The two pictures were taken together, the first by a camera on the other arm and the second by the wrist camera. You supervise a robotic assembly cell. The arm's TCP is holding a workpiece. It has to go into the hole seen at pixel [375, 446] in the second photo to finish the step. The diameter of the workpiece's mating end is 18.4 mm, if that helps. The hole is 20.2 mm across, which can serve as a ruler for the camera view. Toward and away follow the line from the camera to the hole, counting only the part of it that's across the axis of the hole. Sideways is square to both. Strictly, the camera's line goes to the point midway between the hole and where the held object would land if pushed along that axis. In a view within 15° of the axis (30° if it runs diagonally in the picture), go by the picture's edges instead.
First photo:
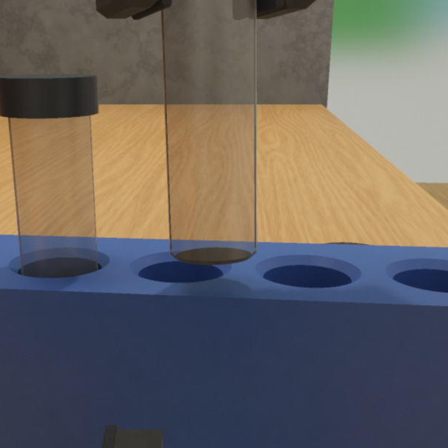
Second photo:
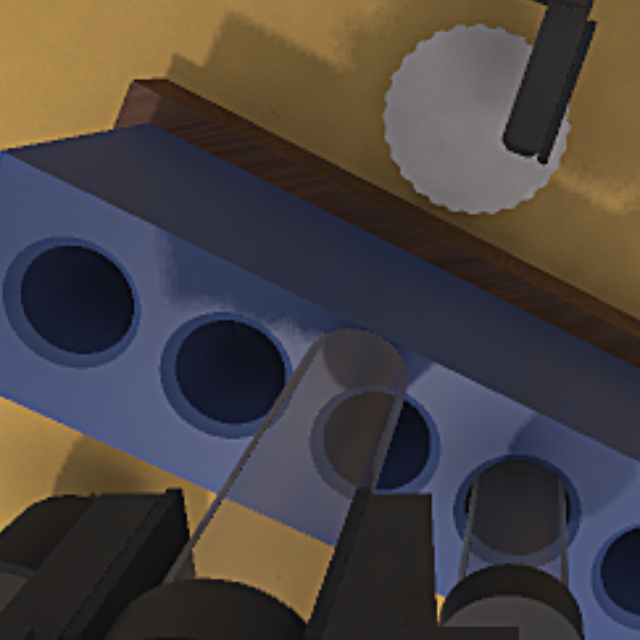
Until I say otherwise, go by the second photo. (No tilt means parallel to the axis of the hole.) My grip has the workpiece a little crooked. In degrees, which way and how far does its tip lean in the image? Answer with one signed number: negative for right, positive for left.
2°

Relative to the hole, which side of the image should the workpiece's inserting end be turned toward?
Right

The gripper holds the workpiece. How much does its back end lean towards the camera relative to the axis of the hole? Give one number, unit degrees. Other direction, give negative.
-4

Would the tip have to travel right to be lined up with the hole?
yes

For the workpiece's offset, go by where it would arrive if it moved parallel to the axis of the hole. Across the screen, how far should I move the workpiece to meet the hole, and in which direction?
9 mm to the right

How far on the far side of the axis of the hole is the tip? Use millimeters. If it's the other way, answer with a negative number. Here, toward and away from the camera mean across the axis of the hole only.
-14

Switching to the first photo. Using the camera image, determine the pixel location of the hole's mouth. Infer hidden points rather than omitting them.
[180, 265]

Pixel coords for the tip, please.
[213, 255]

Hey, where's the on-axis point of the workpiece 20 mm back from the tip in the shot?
[211, 160]

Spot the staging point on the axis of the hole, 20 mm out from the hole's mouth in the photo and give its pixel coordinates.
[180, 181]

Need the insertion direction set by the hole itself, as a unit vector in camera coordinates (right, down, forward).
[0.01, 0.94, 0.33]

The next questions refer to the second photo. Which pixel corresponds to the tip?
[355, 376]

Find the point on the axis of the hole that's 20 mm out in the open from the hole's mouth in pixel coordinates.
[353, 498]

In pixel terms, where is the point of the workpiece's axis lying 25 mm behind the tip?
[321, 448]

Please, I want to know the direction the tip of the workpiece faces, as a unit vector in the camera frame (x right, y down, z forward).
[0.00, -0.34, 0.94]

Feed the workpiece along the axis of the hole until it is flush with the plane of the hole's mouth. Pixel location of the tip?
[363, 362]

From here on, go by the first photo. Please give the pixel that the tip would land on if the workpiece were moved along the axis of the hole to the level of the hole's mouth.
[212, 287]
